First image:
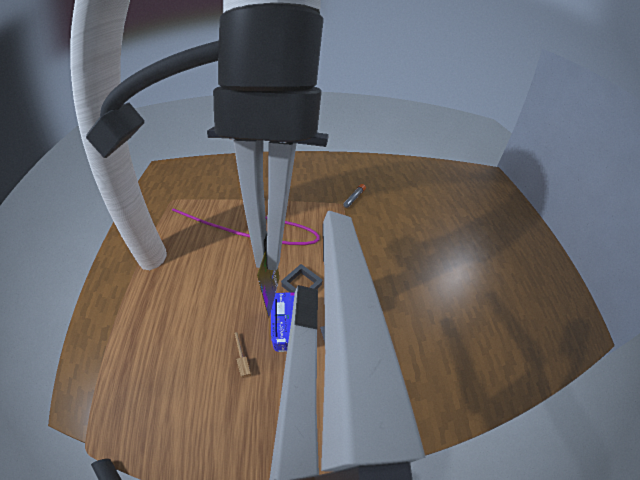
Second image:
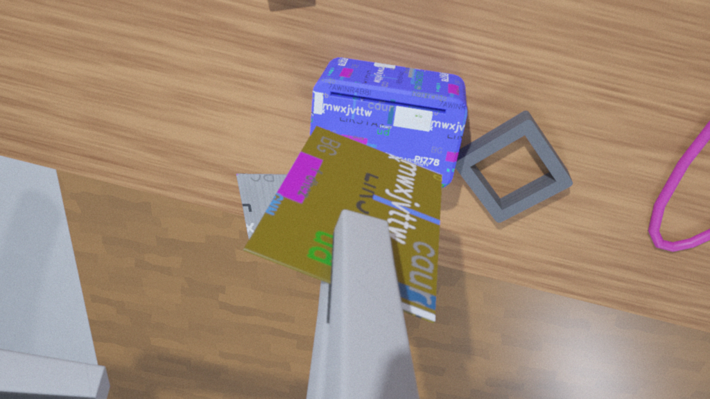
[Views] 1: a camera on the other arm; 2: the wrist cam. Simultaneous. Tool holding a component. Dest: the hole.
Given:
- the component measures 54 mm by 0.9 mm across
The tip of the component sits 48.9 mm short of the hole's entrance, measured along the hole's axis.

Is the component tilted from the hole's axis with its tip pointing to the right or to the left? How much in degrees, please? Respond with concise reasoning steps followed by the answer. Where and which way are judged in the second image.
Tip at [379, 150]
30 mm back along its center line: [368, 186]
If it were straight, that would be at [369, 187]
The difference has a component of 1.5 px to the left
At about 2.85 px/mm, that's 1.5 / 2.85 = 0.5 mm
Its tail end leans asin(0.5 / 30) = 1° that way, so its tip points to the right
Answer: 1° right

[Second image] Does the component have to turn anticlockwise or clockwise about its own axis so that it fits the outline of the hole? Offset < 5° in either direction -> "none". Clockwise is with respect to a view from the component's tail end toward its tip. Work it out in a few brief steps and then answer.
Across its tip, its midline runs from [319, 127] to [438, 174]
Matched to the hole, that would run from [316, 140] to [443, 161]
So it's rolled about 13° clockwise
Answer: Anticlockwise

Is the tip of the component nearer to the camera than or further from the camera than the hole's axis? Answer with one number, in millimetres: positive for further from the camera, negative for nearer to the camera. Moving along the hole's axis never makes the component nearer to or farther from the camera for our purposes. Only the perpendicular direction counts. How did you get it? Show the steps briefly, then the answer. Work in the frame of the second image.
The second image: tip at [379, 150], hole at [387, 102]
The first image: tip at [274, 297], hole at [276, 317]
Let g be the gap along the axis, d the offset away from the second image's camera, and s the offset to the right in the second image
s ≈ 1.8 mm
In the second image it looks 18.9 mm out along the axis: 0.37 g + 0.93 d - 0.01 s = 18.9
In the first image it looks 22.7 mm out along the axis: 0.44 g - 0.21 d + 0.87 s = 22.7
Solving: g = 48.5 mm, d = 1.0 mm
Answer: +1.0

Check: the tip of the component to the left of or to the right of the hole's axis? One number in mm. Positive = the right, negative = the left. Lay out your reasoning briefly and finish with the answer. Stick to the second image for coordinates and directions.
Tip at [379, 150], hole at [387, 102]
Gap along the axis ≈ 48.9 mm
Pushed straight in, it lands at [390, 105]
Its miss has a component of 3.8 px to the right
Scale that way ≈ 2.11 px/mm
Offset = 3.8 / 2.11 = 1.8 mm
Answer: +1.8

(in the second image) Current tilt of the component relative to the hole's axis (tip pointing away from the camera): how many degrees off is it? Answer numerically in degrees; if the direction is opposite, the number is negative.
+1
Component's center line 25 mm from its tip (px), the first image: [272, 286]
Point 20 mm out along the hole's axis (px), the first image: [275, 310]
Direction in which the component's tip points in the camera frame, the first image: [-0.05, 0.66, 0.75]
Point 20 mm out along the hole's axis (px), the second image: [383, 119]
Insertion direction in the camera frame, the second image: [0.15, -0.51, 0.85]
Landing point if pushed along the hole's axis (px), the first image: [277, 315]

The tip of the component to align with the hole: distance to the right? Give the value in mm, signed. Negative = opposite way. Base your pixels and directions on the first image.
-1.4

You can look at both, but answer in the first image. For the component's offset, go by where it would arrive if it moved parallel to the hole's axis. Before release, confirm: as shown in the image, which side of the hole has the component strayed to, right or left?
Right
